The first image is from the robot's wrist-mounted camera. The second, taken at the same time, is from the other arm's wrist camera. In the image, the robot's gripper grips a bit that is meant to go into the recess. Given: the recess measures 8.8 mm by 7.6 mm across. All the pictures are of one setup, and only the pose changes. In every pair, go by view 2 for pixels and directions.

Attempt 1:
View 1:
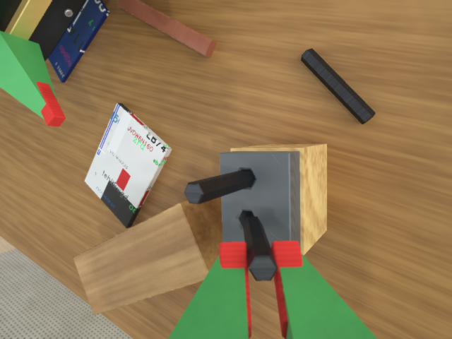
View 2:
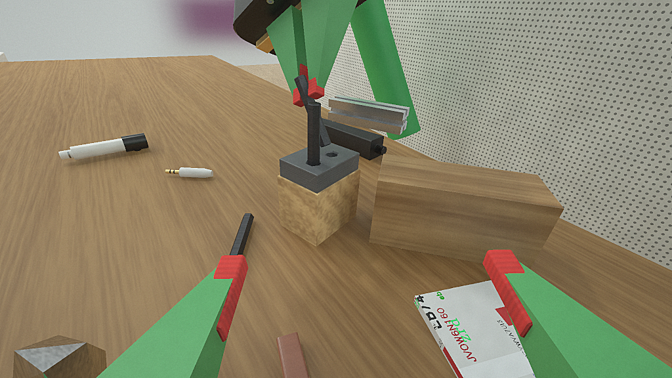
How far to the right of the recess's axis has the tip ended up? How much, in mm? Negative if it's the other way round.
-4

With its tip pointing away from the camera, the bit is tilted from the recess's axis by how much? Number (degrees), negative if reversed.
-18

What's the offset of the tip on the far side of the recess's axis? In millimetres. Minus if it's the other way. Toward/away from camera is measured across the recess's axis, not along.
3
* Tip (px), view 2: (326, 145)
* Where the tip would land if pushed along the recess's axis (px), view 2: (326, 151)

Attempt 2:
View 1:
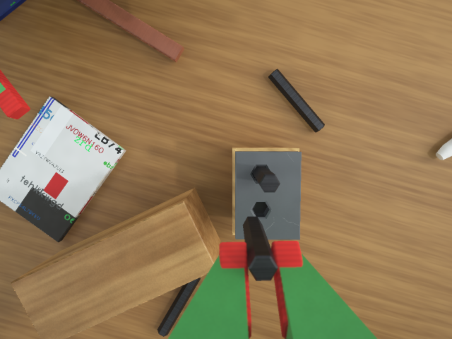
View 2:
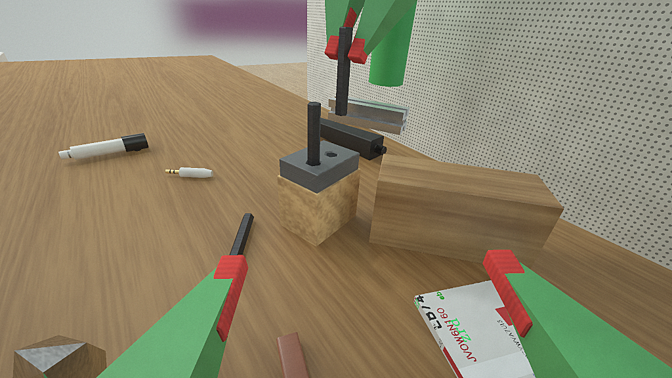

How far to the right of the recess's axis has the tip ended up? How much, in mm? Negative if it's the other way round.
5

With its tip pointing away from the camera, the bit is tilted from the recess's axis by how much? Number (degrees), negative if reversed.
0

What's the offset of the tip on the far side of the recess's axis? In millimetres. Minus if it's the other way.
-3
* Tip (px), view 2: (341, 114)
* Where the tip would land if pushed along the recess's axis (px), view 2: (338, 156)

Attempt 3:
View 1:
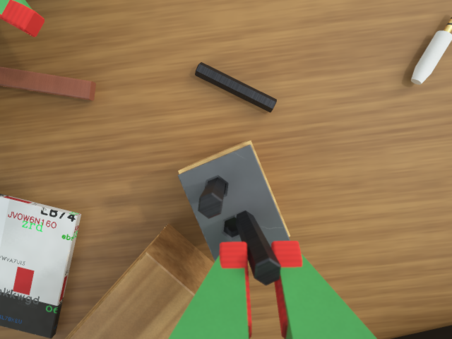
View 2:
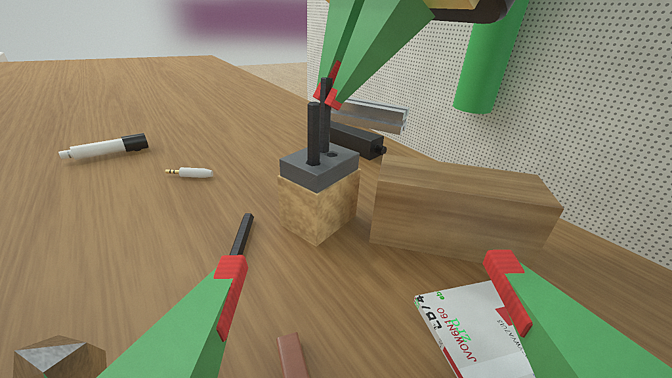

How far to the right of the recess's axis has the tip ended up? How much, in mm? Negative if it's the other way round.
-5

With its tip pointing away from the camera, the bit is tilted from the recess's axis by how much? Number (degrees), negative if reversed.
-7

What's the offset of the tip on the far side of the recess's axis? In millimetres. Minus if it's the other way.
2
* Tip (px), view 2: (323, 151)
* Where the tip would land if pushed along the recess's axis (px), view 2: (323, 152)

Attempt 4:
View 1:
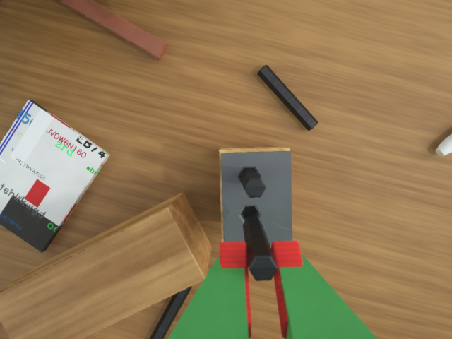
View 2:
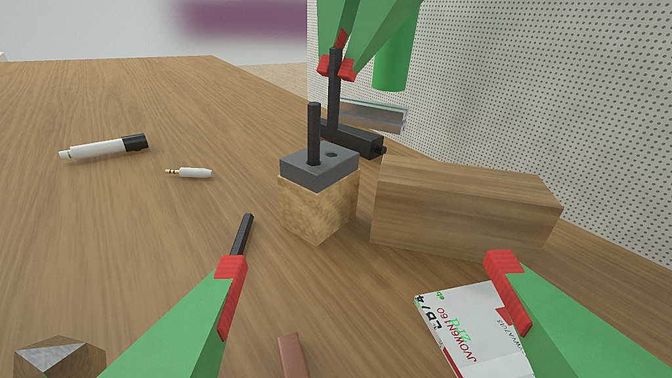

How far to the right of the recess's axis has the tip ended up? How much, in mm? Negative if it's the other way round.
0

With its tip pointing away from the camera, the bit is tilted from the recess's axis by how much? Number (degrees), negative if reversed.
0

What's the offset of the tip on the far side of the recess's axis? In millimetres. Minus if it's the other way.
0
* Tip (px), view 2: (332, 128)
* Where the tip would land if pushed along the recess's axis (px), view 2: (331, 153)

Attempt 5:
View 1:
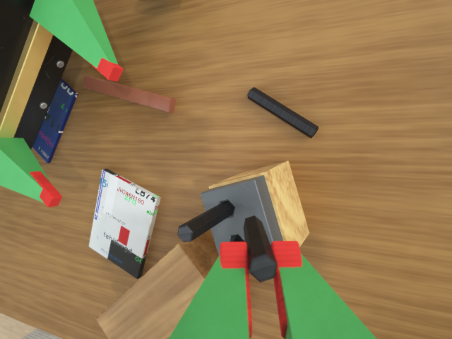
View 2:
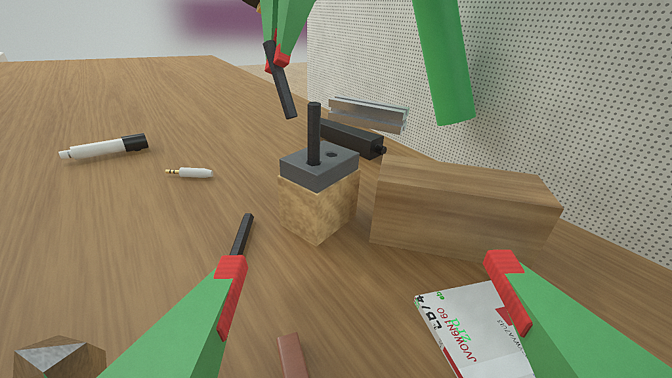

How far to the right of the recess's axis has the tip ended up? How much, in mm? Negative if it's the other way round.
-26

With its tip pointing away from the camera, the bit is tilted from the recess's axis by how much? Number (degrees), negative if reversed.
-20

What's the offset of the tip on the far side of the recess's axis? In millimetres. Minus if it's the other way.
6
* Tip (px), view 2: (292, 118)
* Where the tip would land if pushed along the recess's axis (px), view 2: (293, 149)

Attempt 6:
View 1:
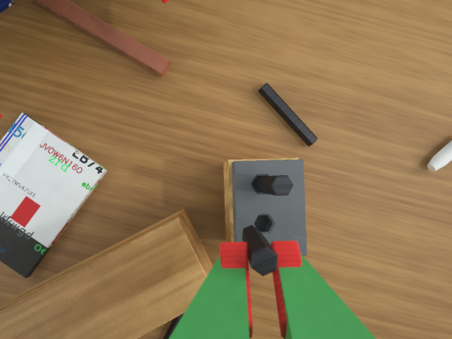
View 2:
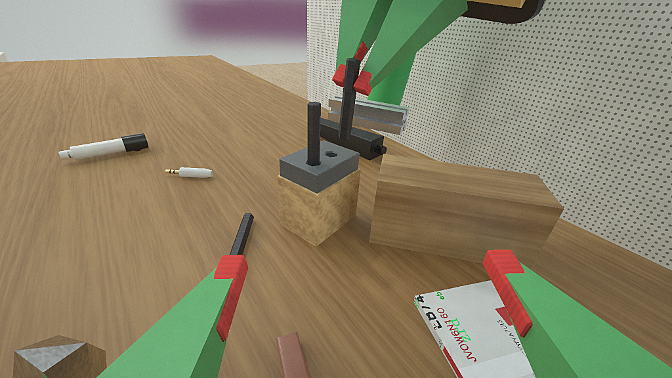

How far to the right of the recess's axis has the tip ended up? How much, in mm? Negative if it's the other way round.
8

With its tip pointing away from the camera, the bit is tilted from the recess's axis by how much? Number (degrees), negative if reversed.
3

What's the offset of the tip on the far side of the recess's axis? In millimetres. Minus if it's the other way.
-3
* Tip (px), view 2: (344, 137)
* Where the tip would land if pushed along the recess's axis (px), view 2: (342, 156)
